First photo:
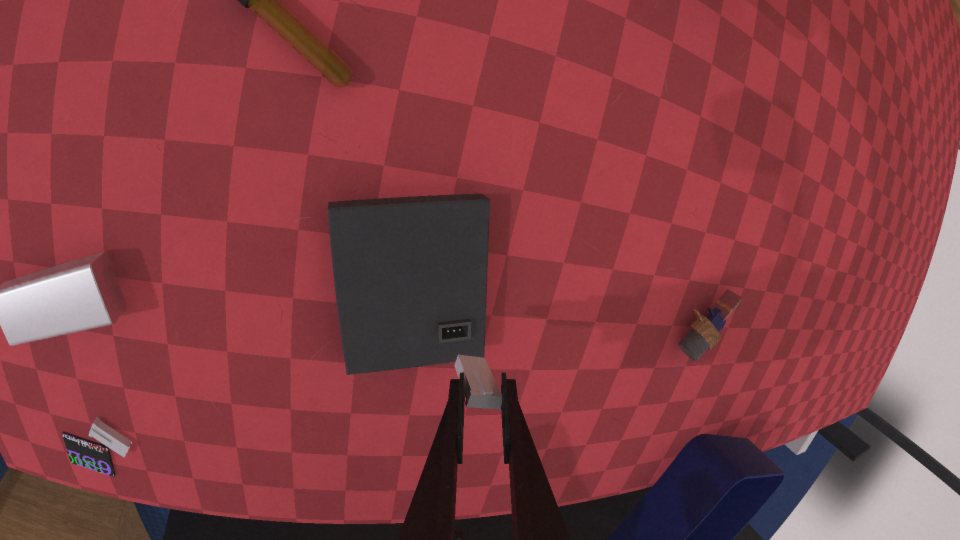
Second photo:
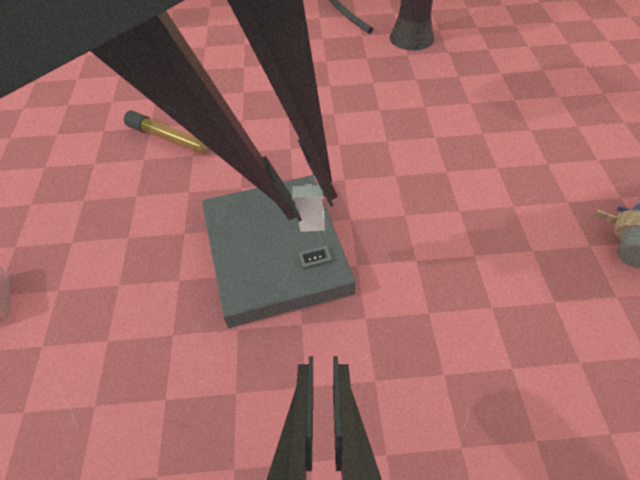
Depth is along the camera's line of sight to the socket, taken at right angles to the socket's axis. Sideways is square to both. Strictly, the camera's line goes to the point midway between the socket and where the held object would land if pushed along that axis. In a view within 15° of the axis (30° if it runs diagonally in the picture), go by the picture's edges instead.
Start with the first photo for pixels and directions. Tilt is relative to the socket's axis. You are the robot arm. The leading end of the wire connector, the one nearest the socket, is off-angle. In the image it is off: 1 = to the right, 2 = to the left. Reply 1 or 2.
1
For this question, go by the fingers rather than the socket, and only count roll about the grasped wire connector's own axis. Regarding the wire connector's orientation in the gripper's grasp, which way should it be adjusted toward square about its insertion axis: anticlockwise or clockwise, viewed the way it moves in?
Anticlockwise
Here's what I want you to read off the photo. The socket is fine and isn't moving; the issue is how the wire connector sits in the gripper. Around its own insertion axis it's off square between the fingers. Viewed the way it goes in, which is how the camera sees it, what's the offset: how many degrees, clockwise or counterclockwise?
18 degrees clockwise
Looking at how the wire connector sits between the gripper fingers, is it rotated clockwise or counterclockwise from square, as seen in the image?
Clockwise
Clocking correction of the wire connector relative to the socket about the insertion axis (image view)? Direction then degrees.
CCW 16 deg
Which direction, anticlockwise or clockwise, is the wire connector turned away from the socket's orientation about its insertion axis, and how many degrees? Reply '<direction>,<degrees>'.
clockwise,16
